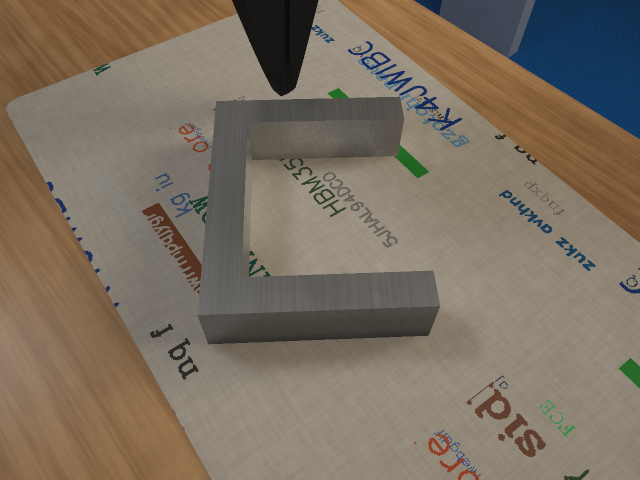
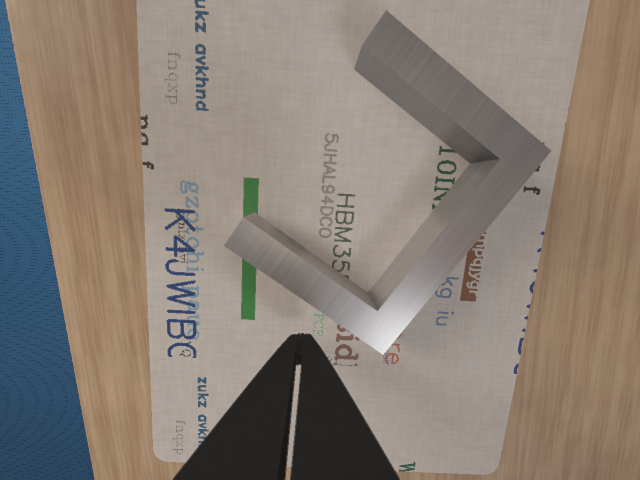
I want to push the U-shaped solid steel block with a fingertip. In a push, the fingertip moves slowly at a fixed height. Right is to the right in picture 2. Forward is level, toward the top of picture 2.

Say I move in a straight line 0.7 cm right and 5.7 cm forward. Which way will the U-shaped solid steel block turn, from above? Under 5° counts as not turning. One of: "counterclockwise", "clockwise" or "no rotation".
clockwise
